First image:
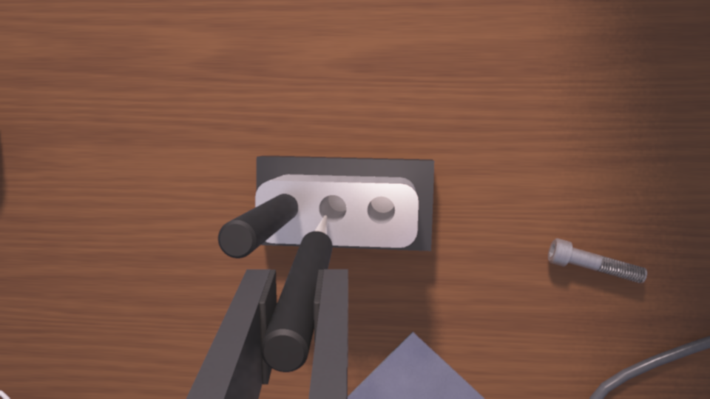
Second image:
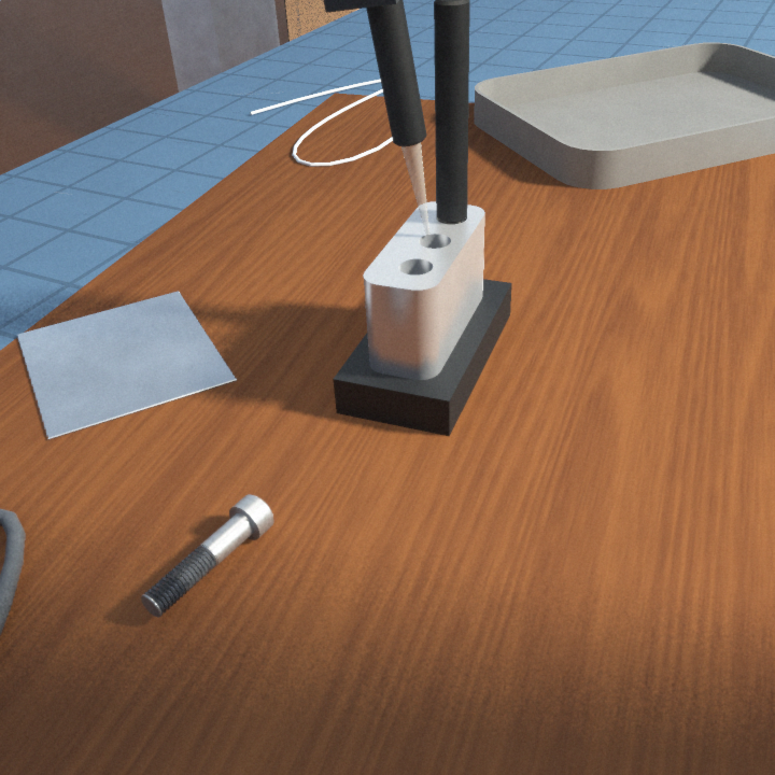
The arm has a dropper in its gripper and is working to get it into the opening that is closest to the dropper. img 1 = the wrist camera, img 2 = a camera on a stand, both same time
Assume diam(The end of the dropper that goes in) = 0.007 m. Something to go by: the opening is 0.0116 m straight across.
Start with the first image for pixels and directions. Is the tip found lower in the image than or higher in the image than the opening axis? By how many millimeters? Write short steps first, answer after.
Tip at [325, 217], opening at [332, 208]
Gap along the axis ≈ 0.7 mm
Pushed straight in, it lands at [325, 216]
Its miss has a component of 8.2 px down in the image
Scale that way ≈ 2.37 px/mm
Offset = 8.2 / 2.37 = 3.5 mm
Answer: Lower, 3.5 mm

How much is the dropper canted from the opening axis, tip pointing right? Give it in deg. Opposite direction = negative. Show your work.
Tip at [325, 217]
50 mm back along its center line: [312, 260]
If it were straight, that would be at [307, 238]
The difference has a component of 4.2 px right
At about 2.96 px/mm, that's 4.2 / 2.96 = 1.4 mm
Its back end leans asin(1.4 / 50) = 2° that way, so its tip points left
Answer: -2

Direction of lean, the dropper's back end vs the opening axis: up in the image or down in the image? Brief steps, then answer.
Tip at [325, 217]
50 mm back along its center line: [312, 260]
If it were straight, that would be at [307, 238]
The difference has a component of 22.5 px down in the image
At about 2.93 px/mm, that's 22.5 / 2.93 = 7.7 mm
Its back end leans asin(7.7 / 50) = 9° that way, so its tip points up in the image
Answer: Down

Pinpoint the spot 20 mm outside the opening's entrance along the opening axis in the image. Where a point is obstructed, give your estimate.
[327, 215]

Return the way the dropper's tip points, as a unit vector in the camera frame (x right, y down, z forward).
[0.05, -0.26, 0.96]

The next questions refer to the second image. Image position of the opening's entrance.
[434, 241]

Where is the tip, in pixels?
[427, 234]

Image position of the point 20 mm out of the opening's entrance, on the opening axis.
[434, 187]

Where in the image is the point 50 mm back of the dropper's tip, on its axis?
[401, 95]

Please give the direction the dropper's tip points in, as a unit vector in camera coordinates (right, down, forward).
[0.20, 0.80, 0.56]

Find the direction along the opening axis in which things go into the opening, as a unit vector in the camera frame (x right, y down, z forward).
[0.05, 0.80, 0.60]

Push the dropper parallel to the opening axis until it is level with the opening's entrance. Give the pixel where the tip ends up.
[428, 236]
